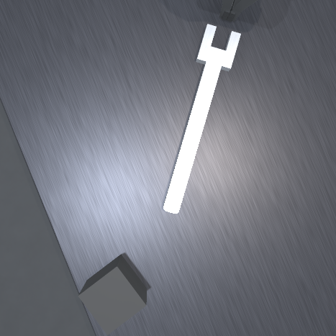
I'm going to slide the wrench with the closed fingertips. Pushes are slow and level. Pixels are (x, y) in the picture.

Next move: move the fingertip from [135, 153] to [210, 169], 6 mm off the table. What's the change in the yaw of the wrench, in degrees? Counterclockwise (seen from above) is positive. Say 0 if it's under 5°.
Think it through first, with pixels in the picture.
In the picture, it goes mostly right.
The center of mass is at [199, 112].
The push's line passes below the center of mass.
Pushing right, below the center of mass, turns it counterclockwise.
Answer: 23
